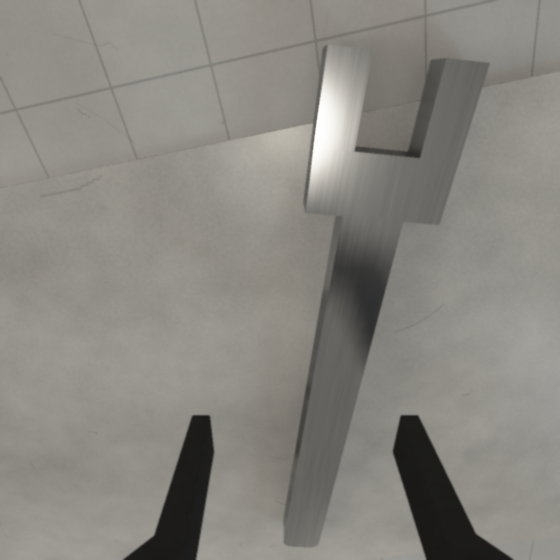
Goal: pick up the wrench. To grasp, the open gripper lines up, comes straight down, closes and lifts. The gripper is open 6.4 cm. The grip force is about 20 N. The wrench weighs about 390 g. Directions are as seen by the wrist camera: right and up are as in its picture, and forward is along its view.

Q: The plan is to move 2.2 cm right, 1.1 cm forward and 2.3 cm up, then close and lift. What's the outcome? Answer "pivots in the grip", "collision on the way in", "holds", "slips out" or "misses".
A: holds

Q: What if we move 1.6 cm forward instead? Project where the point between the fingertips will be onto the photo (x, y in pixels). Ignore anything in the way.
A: (301, 417)
